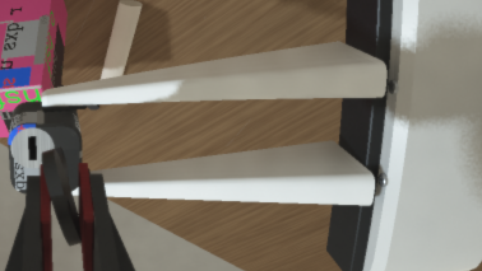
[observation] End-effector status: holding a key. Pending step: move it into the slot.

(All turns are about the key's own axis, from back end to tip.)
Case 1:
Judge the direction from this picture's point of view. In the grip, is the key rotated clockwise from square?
no

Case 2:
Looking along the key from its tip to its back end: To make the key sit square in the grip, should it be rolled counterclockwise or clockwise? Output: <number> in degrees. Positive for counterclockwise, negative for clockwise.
16
